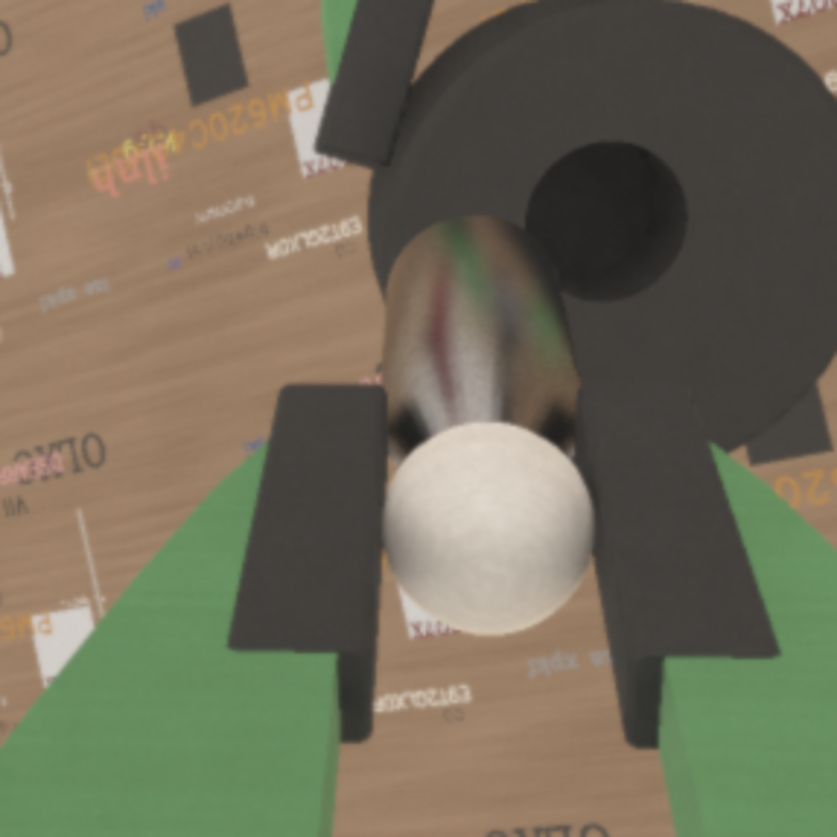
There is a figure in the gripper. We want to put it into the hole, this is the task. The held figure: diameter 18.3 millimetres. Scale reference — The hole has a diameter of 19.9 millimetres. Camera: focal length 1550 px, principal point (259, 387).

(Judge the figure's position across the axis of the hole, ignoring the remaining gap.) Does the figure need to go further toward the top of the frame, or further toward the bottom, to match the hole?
Further toward the top
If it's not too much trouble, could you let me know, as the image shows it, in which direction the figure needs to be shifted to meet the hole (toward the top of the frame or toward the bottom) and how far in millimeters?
Toward the top of the frame, 3.1 mm
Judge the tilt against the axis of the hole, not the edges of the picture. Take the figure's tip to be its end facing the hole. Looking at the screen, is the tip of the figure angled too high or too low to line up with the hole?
Too high
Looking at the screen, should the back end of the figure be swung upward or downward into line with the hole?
upward
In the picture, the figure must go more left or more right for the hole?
More right
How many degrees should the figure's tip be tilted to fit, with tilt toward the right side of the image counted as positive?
-6°
